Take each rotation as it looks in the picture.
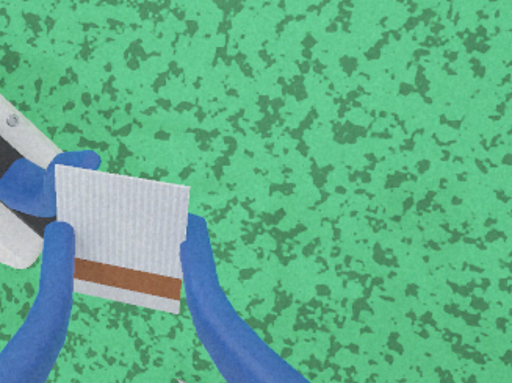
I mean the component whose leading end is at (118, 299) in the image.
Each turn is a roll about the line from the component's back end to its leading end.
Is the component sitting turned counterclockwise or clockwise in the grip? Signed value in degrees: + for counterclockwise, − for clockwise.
-15
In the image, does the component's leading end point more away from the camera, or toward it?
away
